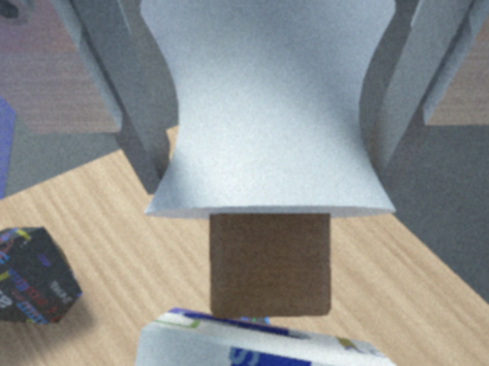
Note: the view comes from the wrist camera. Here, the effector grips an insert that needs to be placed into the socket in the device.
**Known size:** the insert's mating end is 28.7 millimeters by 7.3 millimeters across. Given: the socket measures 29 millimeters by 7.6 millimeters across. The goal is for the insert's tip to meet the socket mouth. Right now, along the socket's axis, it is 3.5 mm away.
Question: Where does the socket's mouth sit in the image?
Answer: (246, 325)

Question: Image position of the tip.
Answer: (271, 315)

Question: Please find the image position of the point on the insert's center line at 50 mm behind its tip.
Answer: (268, 101)

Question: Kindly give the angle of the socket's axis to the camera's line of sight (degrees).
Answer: 79.6°

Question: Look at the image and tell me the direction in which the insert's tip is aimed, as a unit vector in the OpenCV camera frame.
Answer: [0.01, 1.00, 0.03]

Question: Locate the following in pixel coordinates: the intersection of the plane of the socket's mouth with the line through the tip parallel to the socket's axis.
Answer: (268, 329)

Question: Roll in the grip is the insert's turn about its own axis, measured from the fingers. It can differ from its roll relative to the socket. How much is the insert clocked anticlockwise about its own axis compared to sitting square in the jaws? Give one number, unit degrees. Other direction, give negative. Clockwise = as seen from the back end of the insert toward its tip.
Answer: 6.1

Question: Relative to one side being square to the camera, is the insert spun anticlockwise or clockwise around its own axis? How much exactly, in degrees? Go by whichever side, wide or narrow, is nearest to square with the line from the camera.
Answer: Anticlockwise, 6.9°

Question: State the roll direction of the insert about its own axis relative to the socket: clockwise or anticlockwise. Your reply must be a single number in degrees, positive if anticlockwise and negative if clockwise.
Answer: 6.1
